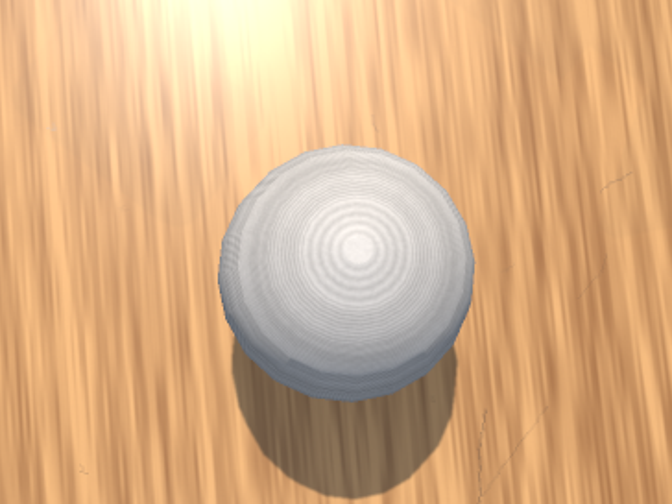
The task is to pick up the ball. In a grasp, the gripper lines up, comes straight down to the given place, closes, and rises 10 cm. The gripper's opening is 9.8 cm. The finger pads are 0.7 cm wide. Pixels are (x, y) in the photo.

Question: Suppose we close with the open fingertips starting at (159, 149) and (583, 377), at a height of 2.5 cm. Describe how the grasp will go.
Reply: It's held firmly, and lifts cleanly.
